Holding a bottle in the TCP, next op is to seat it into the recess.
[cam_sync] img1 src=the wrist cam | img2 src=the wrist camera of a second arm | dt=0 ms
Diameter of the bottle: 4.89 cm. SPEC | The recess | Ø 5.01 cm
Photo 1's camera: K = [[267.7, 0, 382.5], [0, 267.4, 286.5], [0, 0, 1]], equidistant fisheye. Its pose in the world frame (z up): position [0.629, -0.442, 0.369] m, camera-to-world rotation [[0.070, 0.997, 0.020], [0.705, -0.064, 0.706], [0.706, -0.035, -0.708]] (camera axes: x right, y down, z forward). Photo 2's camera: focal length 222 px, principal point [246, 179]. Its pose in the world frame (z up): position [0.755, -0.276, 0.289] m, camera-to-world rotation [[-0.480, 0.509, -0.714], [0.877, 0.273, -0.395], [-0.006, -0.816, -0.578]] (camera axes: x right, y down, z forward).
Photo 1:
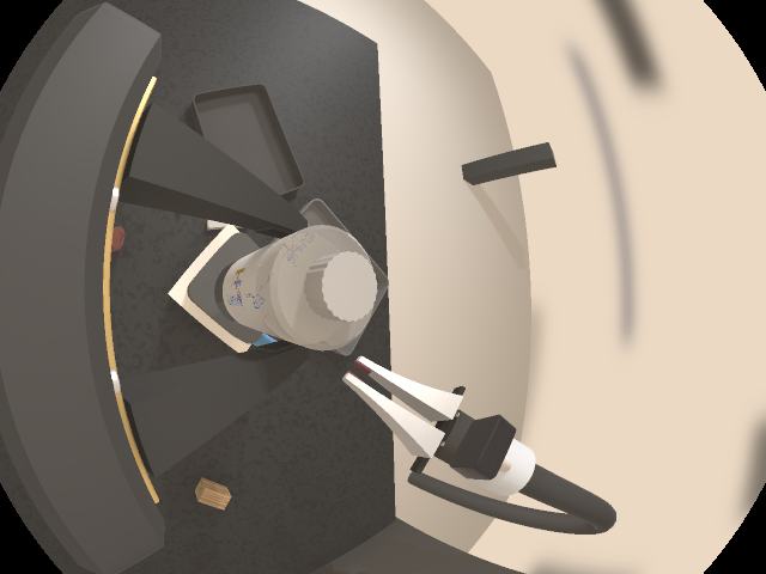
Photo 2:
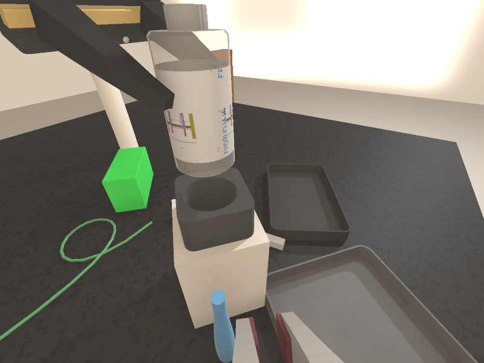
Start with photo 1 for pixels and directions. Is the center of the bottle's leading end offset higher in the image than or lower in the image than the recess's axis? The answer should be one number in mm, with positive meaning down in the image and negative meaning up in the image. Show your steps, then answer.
Leading end at [256, 291], recess at [244, 292]
Gap along the axis ≈ 32.8 mm
Pushed straight in, it lands at [244, 292]
Its miss has a component of 0.1 px up in the image
Scale that way ≈ 1.28 px/mm
Offset = 0.1 / 1.28 = 0.1 mm
Answer: -0.1
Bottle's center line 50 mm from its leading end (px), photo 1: [285, 289]
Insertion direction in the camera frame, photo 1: [-0.71, 0.04, 0.71]
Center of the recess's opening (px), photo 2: [210, 192]
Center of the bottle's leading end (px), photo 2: [206, 162]
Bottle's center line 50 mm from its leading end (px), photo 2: [198, 102]
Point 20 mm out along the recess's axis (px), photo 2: [208, 174]
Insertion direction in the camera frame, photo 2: [0.01, 0.82, 0.58]
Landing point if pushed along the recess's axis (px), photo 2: [210, 192]
